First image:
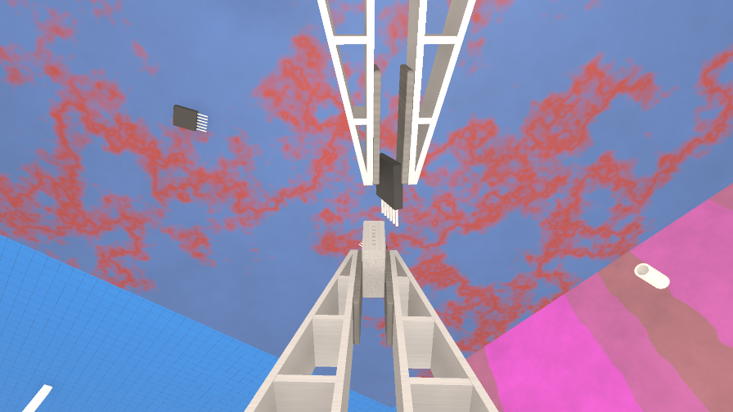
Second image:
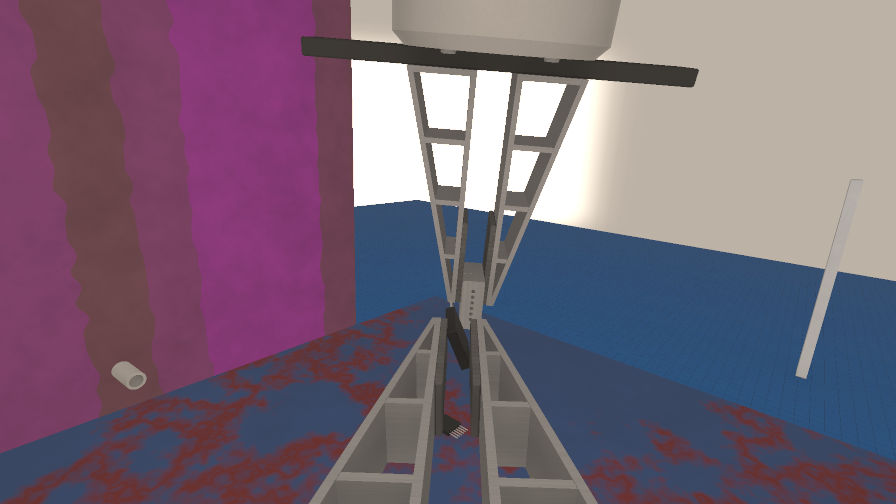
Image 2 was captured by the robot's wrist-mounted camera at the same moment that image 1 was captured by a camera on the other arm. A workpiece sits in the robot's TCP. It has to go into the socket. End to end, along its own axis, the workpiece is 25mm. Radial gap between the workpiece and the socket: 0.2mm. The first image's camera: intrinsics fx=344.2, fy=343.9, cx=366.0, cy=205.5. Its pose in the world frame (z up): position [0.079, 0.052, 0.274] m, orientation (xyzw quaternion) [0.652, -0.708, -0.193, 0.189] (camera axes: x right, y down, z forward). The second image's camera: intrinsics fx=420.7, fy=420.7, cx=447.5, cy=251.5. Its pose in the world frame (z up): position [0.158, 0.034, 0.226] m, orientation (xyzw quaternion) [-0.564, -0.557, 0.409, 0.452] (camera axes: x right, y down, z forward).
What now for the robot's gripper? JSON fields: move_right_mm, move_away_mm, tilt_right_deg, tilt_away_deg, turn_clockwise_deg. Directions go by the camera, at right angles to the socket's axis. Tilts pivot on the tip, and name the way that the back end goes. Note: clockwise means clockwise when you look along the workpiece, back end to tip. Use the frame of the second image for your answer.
{"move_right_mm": 6.3, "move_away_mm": -0.8, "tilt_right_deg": -3, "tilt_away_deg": -4, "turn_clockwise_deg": 24}
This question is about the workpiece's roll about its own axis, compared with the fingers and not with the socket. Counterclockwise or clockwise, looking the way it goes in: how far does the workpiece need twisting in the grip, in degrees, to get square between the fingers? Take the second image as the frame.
clockwise, 20 degrees
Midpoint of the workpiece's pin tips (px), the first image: [389, 219]
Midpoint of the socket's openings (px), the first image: [373, 234]
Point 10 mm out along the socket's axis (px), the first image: [374, 213]
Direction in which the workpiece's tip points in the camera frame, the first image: [0.05, 0.90, 0.43]
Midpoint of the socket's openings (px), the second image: [471, 305]
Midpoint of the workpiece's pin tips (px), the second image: [456, 314]
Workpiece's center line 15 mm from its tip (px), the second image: [457, 334]
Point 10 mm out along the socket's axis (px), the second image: [472, 316]
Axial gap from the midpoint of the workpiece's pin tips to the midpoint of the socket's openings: 6.6 mm
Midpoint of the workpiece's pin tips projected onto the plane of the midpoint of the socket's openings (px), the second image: [456, 307]
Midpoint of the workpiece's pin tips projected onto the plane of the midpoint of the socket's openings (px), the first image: [389, 233]
